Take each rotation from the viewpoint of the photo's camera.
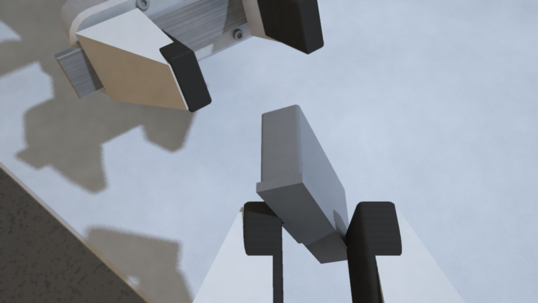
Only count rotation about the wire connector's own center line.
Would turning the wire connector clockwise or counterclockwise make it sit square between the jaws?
Clockwise
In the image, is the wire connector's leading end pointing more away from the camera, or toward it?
Away
